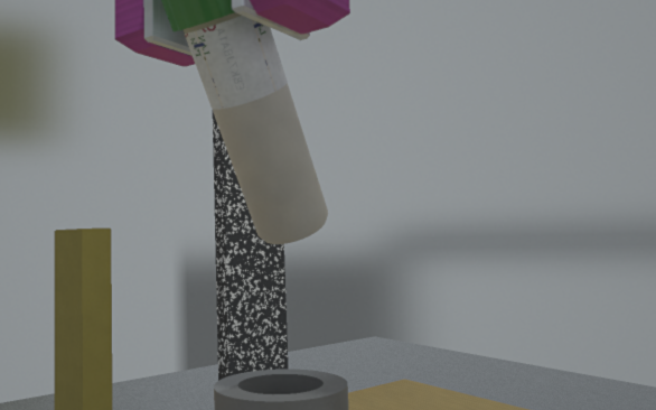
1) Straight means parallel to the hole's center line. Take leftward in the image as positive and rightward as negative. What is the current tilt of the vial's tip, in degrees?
-15.7°
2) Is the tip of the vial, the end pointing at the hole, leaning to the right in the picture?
Yes
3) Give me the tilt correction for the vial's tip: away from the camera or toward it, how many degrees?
Toward the camera, 25.3°
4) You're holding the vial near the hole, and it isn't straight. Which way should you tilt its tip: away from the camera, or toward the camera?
toward
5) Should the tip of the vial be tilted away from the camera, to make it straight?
No
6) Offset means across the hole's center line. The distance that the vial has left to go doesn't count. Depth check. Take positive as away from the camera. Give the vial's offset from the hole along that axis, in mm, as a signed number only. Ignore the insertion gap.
+4.4
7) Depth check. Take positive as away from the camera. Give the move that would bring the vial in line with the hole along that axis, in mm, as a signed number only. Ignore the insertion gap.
-4.4
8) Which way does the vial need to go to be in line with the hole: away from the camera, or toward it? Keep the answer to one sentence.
It needs to go toward the camera.
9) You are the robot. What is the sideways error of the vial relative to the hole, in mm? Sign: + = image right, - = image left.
+3.1 mm
